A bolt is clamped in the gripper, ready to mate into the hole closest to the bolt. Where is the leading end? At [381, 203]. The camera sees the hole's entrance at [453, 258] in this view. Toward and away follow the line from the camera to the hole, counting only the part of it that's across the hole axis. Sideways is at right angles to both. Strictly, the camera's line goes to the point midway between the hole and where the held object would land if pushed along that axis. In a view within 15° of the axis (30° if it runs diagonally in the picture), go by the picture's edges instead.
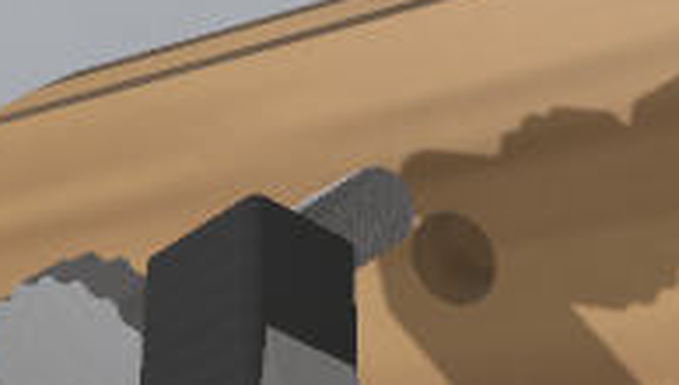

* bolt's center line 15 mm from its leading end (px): [245, 287]
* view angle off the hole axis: 34°
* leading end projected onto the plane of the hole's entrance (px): [410, 184]
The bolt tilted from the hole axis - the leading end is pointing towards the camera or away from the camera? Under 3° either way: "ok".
ok
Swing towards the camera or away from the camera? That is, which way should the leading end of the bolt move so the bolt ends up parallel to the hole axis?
away
